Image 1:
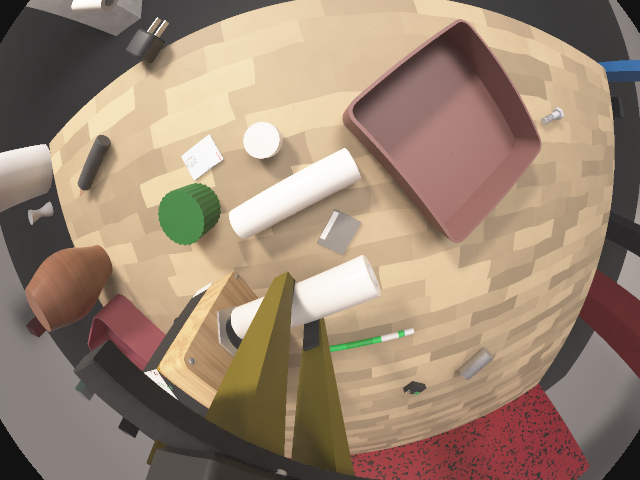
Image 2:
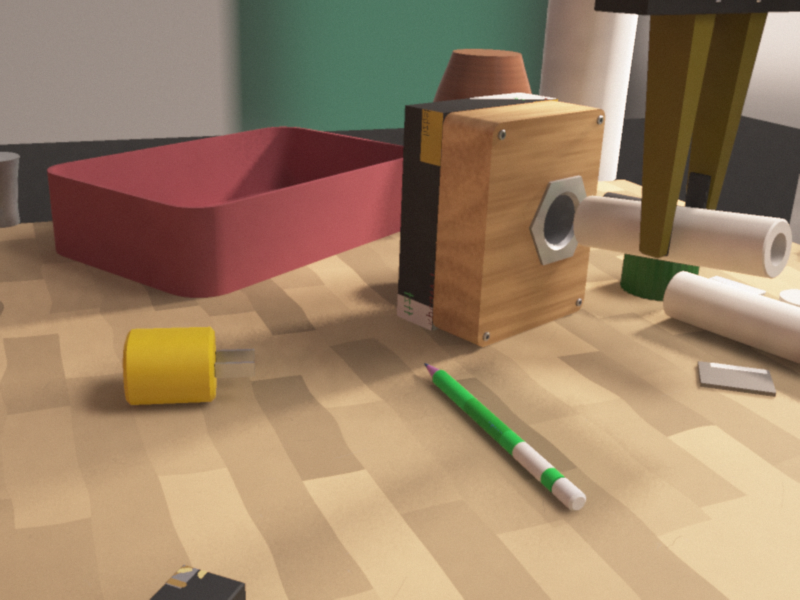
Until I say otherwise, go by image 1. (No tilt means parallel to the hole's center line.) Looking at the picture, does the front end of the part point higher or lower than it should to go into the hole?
higher
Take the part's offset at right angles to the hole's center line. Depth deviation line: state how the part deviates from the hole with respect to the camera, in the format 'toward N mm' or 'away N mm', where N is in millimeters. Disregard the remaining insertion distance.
toward 4.7 mm
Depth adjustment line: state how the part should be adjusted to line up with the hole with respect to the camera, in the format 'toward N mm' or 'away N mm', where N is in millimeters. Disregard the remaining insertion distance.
away 4.7 mm
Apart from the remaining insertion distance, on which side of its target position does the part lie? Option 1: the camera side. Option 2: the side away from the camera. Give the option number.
1
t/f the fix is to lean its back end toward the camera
false
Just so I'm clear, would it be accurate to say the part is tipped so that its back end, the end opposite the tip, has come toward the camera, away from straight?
Yes
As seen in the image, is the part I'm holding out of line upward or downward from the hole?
upward
